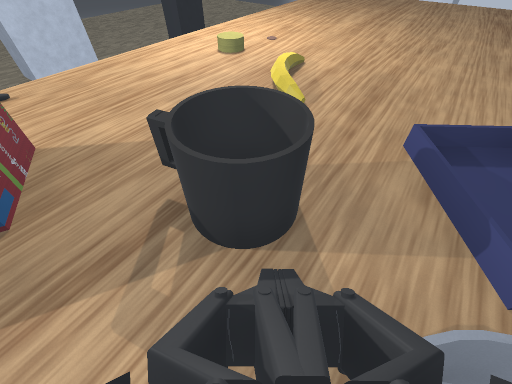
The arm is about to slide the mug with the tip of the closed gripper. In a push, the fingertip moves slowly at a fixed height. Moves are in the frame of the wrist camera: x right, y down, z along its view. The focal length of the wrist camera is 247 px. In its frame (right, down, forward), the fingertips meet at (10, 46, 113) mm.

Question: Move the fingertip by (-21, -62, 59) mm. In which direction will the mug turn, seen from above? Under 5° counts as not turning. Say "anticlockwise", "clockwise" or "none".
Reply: none
